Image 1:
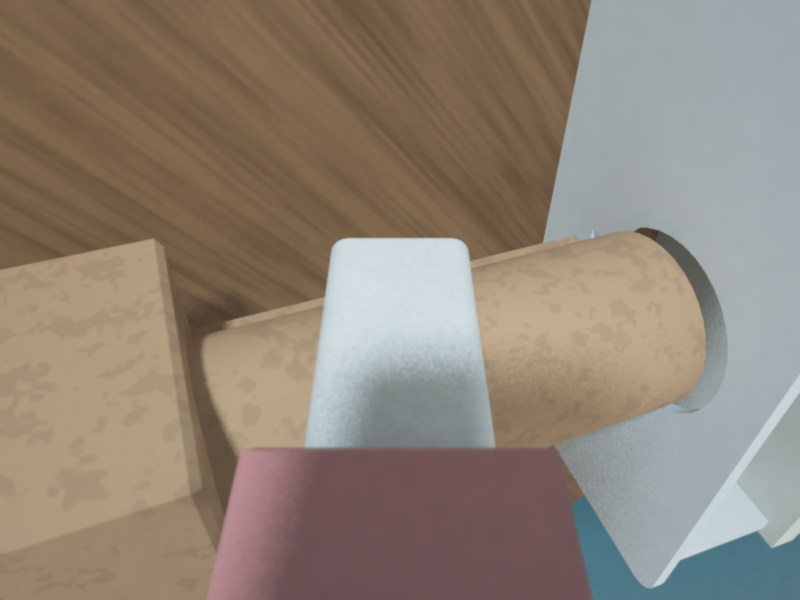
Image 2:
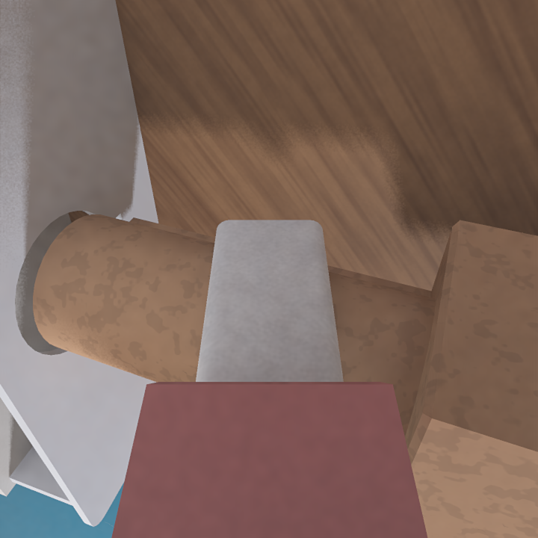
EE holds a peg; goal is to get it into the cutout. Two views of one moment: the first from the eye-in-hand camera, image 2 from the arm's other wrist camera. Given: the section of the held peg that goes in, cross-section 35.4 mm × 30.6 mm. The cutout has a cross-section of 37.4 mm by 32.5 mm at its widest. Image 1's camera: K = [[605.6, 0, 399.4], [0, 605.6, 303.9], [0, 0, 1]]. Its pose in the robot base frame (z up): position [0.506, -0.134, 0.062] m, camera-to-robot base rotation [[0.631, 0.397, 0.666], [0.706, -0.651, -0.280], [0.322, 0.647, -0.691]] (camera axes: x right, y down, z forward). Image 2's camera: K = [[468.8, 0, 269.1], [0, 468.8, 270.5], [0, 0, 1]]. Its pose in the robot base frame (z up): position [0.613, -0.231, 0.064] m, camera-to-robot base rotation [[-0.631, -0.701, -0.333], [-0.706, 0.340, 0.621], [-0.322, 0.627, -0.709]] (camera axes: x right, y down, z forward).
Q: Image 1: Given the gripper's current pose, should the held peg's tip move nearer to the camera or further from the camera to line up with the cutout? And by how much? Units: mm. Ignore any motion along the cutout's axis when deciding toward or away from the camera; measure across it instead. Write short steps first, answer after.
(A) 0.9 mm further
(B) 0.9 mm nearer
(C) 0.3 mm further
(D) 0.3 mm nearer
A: Image 1: leading end at (636, 318), cutout at (653, 320)
Image 2: leading end at (86, 281), cutout at (73, 283)
Let g be the gap along the axis, d the offset away from image 1's camera, and s the offset downward in image 1
s ≈ -1.2 mm
In image 1 it looks 2.5 mm out along the axis: 0.82 g + 0.58 d = 2.5
In image 2 it looks -1.1 mm across the axis (down is positive): -0.97 d + 0.22 s = -1.1
Solving: g = 2.4 mm, d = 0.9 mm
So: B

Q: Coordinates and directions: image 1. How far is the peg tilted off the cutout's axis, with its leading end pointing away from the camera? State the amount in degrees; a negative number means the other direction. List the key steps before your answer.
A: If it were straight, the peg would be seen about 56° from end-on
It's seen about 54° from end-on
Its tail end leans 56 - 54 = 2° nearer to the camera, so its leading end points further from the camera
So: +2

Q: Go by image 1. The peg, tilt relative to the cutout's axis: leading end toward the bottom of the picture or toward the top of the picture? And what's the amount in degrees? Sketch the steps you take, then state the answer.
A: Leading end at (636, 318)
50 mm back along its center line: (360, 400)
If it were straight, that would be at (357, 392)
The difference has a component of 9.0 px toward the bottom of the picture
At about 6.64 px/mm, that's 9.0 / 6.64 = 1.4 mm
Its tail end leans asin(1.4 / 50) = 2° that way, so its leading end points toward the top of the picture
So: 2 degrees up

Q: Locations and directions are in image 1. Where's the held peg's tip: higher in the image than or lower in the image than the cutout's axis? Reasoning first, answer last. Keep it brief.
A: Leading end at (636, 318), cutout at (653, 320)
Gap along the axis ≈ 2.4 mm
Pushed straight in, it lands at (648, 314)
Its miss has a component of 7.1 px toward the top of the picture
Scale that way ≈ 5.85 px/mm
Offset = 7.1 / 5.85 = 1.2 mm
So: higher
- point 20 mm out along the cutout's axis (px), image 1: (550, 348)
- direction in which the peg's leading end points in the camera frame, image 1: [0.93, -0.24, 0.27]
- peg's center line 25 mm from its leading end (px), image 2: (185, 311)
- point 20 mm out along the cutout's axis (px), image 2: (153, 303)
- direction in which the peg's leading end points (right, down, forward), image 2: [-0.93, -0.24, 0.27]
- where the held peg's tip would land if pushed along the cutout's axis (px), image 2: (77, 279)

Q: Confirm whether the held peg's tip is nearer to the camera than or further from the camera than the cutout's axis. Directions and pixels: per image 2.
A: further

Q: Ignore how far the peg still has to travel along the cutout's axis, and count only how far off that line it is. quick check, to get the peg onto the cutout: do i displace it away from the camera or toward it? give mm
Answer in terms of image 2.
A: toward the camera, 1.0 mm
